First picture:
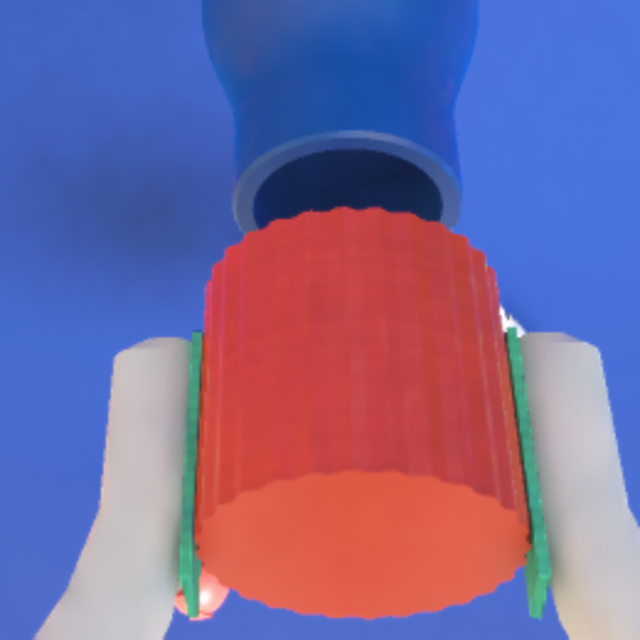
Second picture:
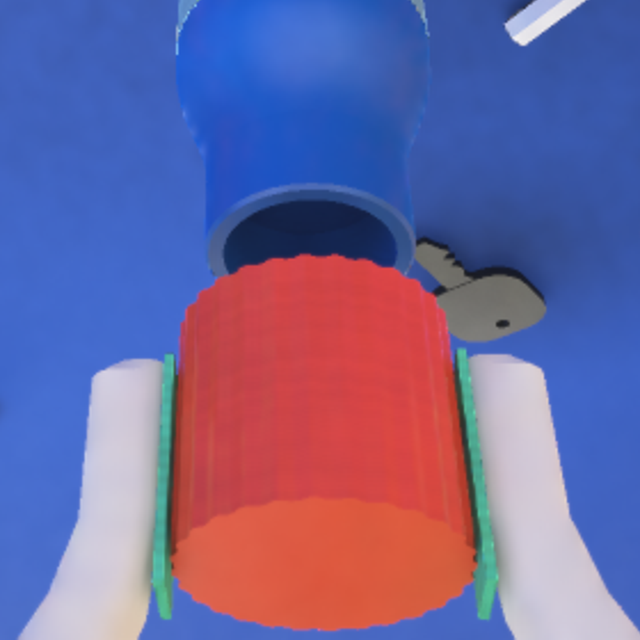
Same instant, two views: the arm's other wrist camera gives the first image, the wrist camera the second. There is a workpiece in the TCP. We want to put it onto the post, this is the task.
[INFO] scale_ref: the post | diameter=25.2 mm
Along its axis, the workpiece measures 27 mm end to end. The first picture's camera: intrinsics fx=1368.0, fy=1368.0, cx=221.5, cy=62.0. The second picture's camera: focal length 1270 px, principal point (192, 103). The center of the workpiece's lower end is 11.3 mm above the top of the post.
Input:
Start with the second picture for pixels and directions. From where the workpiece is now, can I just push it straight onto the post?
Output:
Yes. It's lined up and straight, so slide it straight on.
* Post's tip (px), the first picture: (347, 210)
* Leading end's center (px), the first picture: (350, 296)
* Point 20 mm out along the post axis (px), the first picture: (353, 370)
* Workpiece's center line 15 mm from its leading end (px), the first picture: (356, 428)
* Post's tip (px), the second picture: (309, 255)
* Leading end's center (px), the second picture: (313, 335)
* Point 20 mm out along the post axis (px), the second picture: (315, 403)
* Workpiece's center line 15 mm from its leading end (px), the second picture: (317, 456)
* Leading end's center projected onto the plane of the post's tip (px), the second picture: (309, 255)
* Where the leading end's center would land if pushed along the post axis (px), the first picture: (347, 210)
